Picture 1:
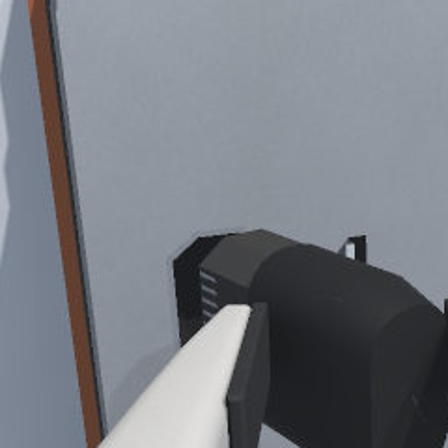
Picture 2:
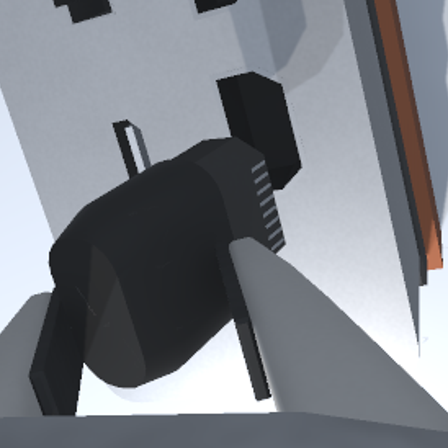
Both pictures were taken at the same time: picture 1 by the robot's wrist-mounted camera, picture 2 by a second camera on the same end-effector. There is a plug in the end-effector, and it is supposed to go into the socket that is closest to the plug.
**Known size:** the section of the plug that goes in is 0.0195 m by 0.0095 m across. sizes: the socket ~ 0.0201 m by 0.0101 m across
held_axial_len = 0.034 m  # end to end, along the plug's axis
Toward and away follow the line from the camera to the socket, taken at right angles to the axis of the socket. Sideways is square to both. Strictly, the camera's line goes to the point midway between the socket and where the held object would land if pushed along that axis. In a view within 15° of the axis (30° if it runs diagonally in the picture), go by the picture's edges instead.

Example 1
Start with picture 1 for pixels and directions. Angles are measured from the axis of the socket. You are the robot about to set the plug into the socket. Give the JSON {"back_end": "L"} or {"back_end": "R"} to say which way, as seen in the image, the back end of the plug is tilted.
{"back_end": "R"}

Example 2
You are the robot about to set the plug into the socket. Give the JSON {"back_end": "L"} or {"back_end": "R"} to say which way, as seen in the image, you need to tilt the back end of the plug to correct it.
{"back_end": "L"}

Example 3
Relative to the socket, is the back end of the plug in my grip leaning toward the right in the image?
Yes

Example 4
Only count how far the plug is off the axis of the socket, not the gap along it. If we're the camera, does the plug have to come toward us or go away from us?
away from us
